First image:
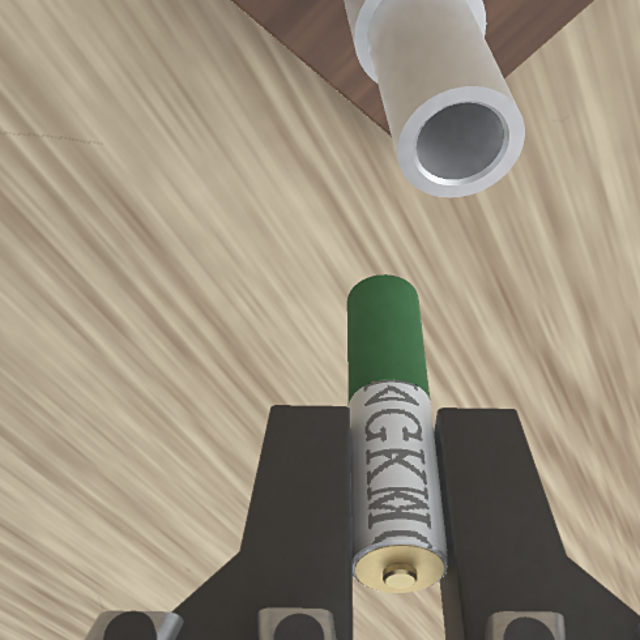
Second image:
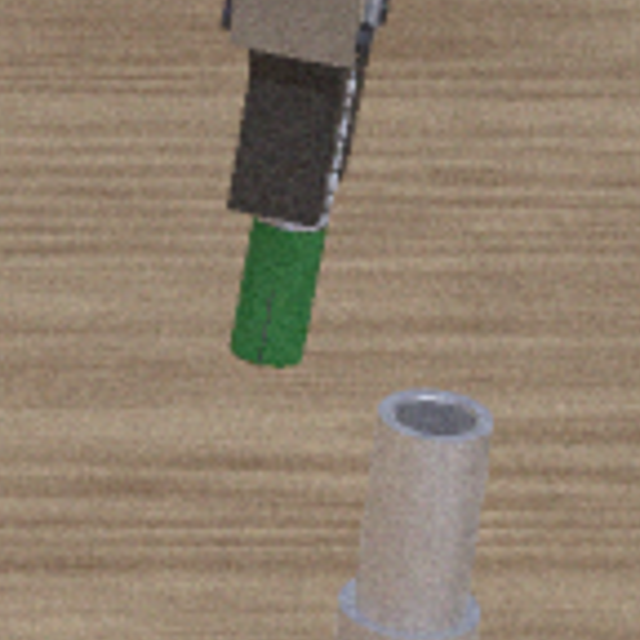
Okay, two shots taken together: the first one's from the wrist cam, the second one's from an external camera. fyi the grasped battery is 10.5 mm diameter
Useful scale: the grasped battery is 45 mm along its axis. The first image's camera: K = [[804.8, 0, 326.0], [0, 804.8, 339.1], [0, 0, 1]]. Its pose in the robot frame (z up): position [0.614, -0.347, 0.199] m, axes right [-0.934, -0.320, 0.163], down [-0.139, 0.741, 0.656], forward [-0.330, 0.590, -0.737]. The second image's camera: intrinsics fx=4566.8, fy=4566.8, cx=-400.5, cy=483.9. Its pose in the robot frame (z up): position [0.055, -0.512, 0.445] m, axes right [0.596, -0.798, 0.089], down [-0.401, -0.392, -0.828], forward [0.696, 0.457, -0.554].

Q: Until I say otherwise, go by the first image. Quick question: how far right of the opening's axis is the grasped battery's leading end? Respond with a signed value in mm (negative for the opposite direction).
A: -15
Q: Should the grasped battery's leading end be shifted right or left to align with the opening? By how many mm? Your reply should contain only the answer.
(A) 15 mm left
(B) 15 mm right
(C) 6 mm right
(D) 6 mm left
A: B
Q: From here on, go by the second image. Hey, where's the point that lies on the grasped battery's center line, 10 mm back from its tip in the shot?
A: (277, 289)
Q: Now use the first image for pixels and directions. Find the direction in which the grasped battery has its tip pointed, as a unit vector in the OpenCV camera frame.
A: [0.01, -0.69, 0.73]
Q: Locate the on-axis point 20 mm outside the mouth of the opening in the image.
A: (498, 248)
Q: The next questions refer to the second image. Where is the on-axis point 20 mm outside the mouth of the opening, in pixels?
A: (453, 285)
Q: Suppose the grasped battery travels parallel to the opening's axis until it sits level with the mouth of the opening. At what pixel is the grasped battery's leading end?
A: (264, 359)
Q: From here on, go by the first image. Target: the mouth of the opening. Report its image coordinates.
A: (461, 145)
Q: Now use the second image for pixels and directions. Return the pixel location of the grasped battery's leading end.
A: (265, 355)
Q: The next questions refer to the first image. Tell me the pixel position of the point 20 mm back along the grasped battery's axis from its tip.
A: (389, 402)
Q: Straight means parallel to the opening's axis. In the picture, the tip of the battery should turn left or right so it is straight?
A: left
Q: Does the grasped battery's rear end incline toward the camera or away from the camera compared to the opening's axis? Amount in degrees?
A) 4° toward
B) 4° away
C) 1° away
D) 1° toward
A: A
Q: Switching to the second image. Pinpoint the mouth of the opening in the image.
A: (435, 415)
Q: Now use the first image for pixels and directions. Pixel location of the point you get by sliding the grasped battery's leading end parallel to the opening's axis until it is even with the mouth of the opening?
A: (382, 297)
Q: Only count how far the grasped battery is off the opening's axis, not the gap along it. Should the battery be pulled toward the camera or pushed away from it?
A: pulled
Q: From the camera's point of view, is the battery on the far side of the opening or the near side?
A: The far side
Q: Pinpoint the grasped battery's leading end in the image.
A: (382, 300)
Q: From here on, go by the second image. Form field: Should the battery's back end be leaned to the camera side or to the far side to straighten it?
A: The back end should be leaned 5° to the camera side.
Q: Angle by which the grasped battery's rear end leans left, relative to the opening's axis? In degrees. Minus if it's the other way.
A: -3
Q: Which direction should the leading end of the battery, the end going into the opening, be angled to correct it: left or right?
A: right
